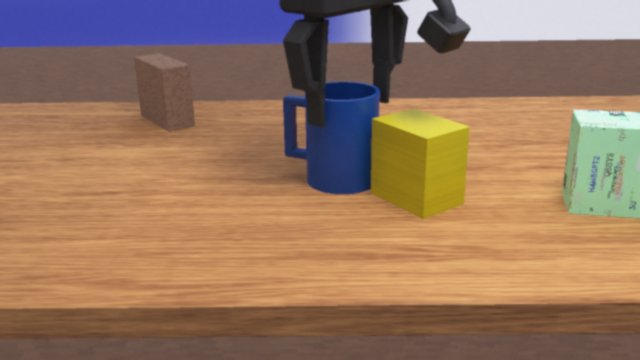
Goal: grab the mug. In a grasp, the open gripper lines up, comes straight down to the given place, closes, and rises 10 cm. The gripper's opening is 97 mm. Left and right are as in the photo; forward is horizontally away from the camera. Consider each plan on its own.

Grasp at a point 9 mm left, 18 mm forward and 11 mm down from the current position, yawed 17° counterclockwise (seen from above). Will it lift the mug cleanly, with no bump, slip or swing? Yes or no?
No

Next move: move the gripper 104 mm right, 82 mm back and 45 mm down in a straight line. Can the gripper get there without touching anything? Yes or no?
Yes

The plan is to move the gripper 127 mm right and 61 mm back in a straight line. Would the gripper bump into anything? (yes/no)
yes
